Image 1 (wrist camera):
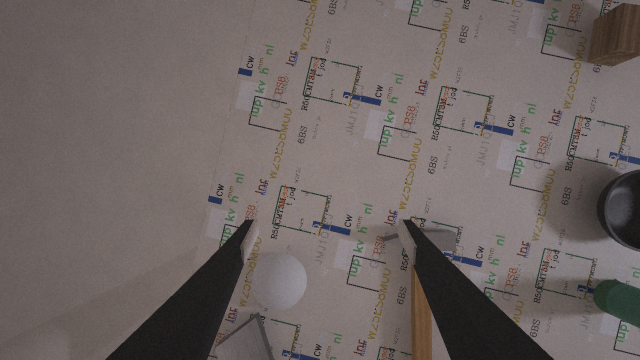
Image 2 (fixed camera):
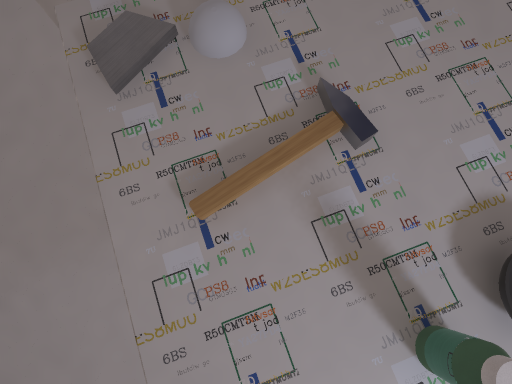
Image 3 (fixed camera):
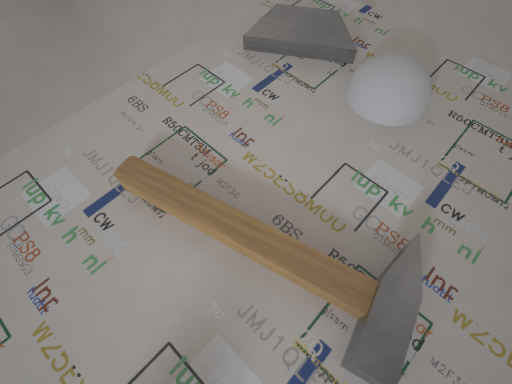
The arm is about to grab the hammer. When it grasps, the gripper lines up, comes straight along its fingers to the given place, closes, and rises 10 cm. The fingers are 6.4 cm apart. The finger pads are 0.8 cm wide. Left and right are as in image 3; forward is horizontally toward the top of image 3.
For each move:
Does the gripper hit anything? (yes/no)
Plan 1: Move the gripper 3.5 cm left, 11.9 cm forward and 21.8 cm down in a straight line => yes
